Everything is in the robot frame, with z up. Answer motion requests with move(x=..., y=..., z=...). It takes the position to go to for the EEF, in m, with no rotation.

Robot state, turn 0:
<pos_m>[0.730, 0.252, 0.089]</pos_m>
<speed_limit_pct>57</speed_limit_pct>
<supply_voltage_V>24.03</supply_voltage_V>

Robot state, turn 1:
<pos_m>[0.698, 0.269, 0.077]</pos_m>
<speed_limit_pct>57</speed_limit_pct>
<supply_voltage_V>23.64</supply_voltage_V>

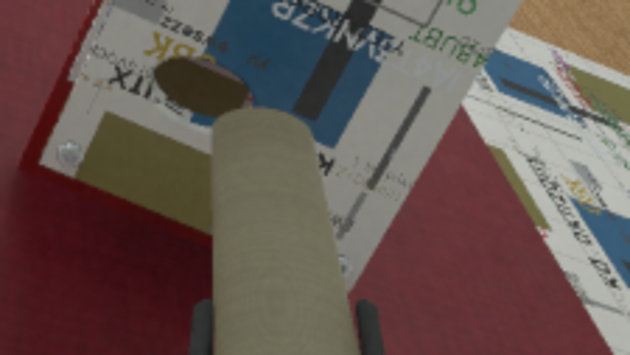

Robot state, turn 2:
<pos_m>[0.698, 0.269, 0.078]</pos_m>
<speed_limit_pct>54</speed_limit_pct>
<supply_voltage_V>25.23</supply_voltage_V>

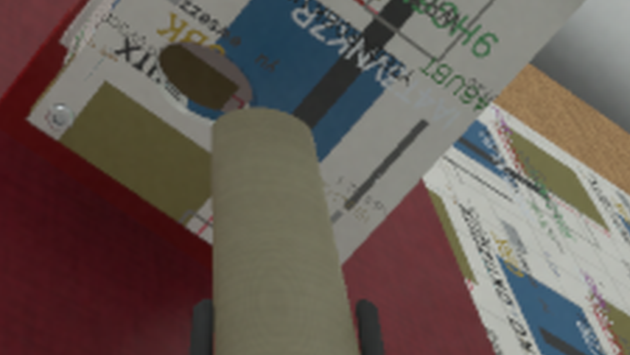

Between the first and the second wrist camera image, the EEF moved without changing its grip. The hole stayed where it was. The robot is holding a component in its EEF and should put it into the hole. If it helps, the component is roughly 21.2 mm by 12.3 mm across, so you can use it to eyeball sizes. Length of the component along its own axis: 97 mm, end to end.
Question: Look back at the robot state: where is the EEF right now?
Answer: [0.698, 0.269, 0.078]
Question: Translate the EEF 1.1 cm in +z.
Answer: move(x=0.698, y=0.269, z=0.089)
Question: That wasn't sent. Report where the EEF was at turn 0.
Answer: [0.730, 0.252, 0.089]
